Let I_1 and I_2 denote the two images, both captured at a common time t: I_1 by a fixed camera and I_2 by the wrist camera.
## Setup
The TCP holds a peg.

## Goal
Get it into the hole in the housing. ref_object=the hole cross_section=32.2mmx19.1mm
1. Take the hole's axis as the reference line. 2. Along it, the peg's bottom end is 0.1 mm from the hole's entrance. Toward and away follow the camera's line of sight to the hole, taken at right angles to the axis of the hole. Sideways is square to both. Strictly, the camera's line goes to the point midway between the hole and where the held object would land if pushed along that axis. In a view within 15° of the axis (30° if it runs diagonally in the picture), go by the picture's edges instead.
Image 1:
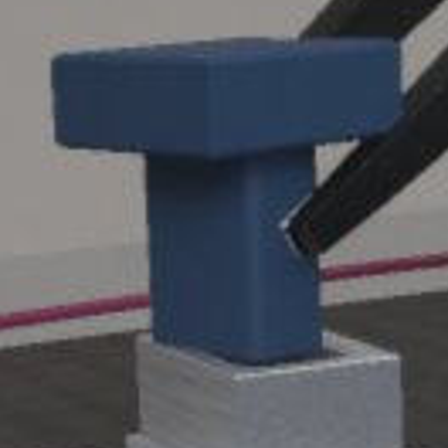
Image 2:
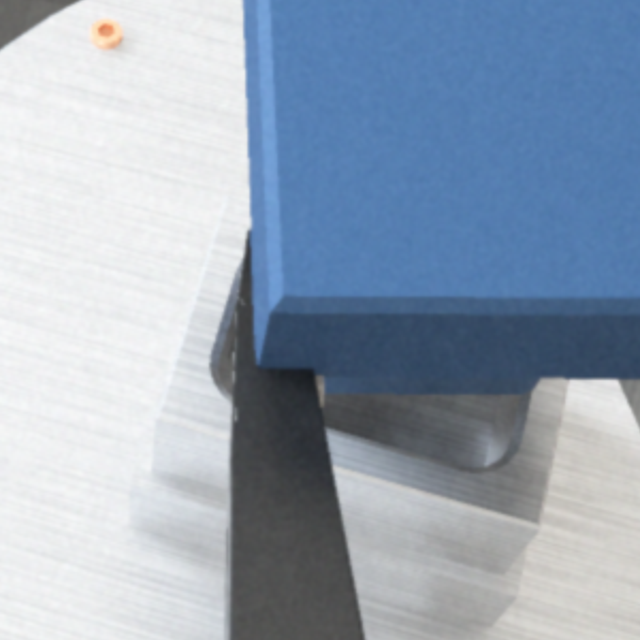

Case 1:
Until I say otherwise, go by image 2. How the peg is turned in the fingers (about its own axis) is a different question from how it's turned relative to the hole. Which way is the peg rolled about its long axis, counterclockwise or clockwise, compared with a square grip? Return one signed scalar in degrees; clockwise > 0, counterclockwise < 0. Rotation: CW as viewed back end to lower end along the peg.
0.0
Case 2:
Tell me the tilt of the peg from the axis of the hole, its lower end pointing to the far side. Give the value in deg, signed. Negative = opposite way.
0.0
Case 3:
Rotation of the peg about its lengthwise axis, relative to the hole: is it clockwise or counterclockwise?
counterclockwise
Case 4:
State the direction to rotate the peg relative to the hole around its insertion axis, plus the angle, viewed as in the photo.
clockwise, 16.7°
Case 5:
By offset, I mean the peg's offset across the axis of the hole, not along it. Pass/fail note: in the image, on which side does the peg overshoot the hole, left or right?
Right
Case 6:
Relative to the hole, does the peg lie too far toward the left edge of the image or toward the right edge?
It lies too far toward the right edge.
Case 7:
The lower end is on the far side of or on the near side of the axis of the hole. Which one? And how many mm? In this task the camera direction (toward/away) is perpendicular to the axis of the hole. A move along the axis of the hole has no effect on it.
far side, 4 mm
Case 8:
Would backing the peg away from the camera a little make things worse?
Yes
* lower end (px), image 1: (236, 343)
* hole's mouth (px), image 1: (262, 344)
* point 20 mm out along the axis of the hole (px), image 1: (258, 222)
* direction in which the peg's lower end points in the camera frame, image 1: [0.05, 0.98, 0.22]
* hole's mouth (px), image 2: (375, 353)
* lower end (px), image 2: (405, 329)
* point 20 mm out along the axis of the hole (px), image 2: (405, 271)
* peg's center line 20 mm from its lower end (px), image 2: (439, 246)
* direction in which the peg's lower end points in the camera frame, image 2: [0.00, 0.44, 0.90]
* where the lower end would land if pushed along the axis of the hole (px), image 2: (405, 330)
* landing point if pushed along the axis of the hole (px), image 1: (236, 344)
